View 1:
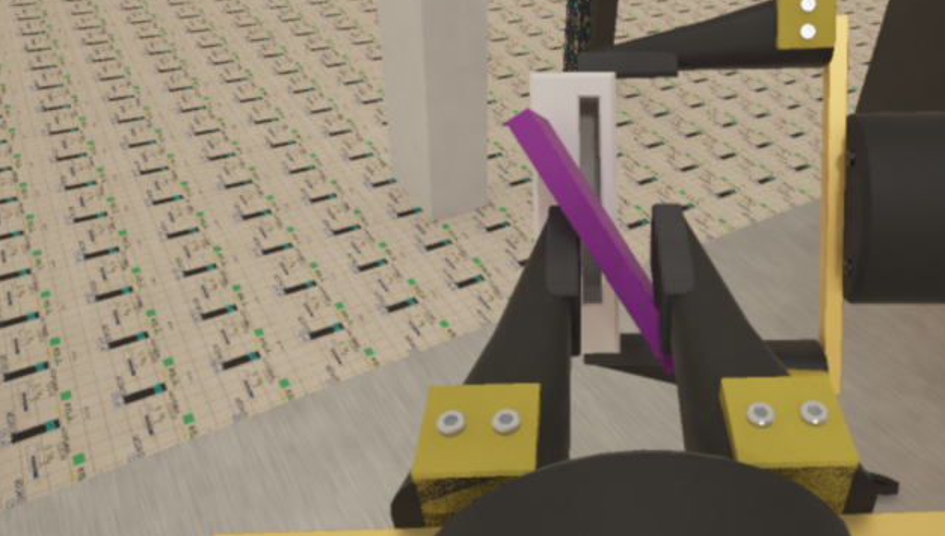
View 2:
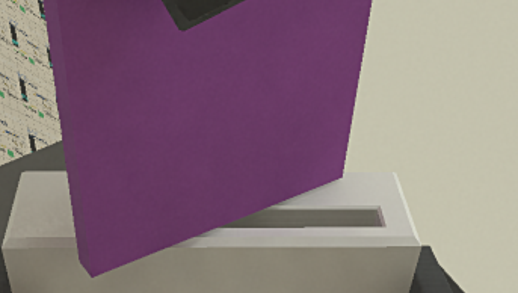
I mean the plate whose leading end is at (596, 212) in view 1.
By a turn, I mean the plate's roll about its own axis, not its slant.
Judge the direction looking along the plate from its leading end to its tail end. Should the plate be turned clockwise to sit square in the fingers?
No

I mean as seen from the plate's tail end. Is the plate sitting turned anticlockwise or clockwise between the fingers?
Anticlockwise
